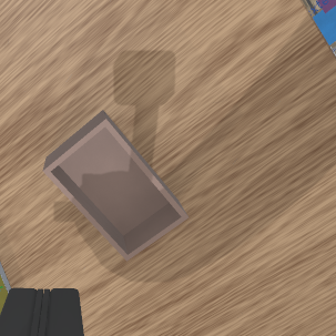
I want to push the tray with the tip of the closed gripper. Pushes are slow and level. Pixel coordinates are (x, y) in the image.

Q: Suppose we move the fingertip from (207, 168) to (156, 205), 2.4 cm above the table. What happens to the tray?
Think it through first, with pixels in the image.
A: In the image, it goes mostly left.
The center of mass is at (114, 184). Projected to the push's height, it's at (115, 189).
The push's line passes below the center of mass.
Pushing left, below the center of mass, turns it clockwise.
Answer: It slides, and turns clockwise by about 20° (seen from above).
